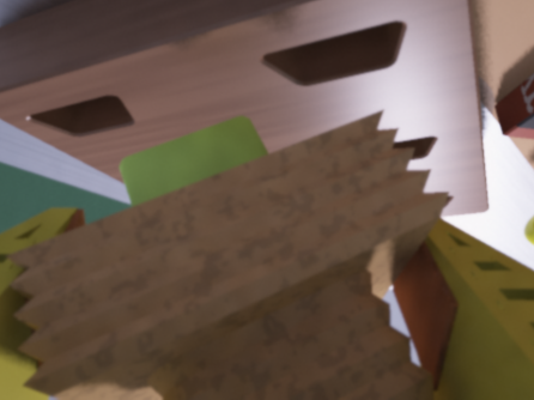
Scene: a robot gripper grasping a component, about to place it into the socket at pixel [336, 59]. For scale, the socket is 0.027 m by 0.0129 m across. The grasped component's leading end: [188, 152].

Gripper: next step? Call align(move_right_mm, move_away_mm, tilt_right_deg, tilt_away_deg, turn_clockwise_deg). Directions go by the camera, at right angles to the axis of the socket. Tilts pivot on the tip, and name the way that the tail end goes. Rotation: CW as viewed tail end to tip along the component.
align(29.2, -12.0, -25, 8, -26)
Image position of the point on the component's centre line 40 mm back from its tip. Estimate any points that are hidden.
[273, 349]
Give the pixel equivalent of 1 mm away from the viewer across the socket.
3.1
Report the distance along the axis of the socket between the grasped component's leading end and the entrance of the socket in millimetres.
15 mm
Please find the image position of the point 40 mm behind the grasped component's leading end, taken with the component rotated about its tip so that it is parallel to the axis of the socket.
[166, 377]
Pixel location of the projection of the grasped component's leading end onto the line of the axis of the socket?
[342, 127]
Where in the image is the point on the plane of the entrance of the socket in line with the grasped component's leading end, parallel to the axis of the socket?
[194, 89]
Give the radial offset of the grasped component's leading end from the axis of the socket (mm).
32 mm
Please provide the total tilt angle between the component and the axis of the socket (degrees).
26°
